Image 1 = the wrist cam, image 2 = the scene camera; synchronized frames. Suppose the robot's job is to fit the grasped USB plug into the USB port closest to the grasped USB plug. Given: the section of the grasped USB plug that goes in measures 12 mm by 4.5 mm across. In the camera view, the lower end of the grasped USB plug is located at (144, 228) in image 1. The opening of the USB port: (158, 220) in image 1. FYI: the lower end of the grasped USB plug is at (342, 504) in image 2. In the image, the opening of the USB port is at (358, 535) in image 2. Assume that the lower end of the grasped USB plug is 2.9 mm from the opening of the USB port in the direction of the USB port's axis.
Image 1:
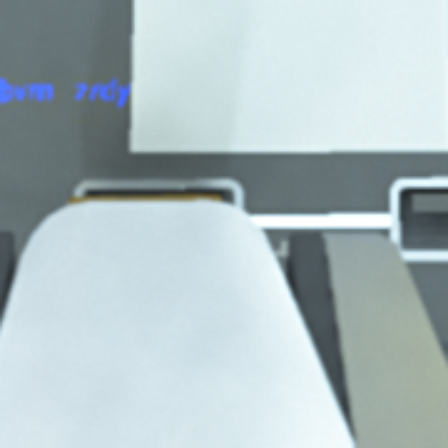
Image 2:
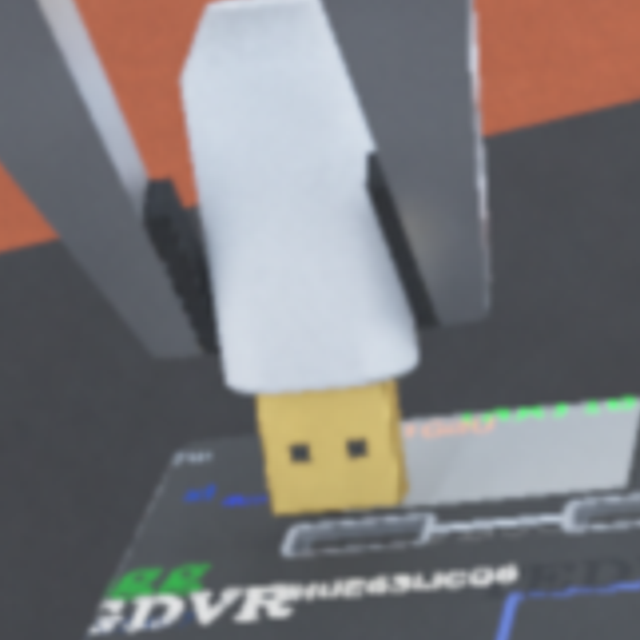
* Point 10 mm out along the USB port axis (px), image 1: (160, 287)
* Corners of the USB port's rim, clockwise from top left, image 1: (82, 188), (234, 187), (234, 252), (80, 254)
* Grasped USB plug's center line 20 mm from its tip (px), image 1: (150, 325)
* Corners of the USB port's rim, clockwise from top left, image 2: (297, 529), (428, 517), (421, 541), (287, 553)
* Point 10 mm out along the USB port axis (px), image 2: (339, 436)
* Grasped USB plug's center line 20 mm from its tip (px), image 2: (311, 290)
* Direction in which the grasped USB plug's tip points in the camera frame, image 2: [0.12, 0.96, 0.25]
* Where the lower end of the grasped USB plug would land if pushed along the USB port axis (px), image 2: (347, 532)
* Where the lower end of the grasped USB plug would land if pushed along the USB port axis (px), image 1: (144, 210)
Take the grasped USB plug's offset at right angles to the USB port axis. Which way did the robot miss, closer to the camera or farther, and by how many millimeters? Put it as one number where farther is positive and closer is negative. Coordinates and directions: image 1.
-0.8 mm
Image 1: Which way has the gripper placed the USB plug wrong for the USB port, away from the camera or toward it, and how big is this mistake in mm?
Toward the camera, 0.8 mm.
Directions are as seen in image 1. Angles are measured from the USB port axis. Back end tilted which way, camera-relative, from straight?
Toward the camera.
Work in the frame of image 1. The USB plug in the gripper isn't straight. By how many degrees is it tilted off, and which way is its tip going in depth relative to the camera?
10°, tip away from the camera
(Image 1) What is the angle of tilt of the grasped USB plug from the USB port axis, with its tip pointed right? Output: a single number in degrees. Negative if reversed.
-1
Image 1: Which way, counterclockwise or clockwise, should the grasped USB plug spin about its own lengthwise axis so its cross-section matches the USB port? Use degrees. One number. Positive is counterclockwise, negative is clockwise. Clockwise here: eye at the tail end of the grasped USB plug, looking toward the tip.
0
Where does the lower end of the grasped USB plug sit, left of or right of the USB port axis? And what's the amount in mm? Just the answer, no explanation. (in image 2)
0.9 mm left
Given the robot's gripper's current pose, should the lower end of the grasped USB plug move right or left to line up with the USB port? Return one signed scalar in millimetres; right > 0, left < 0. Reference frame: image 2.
0.9
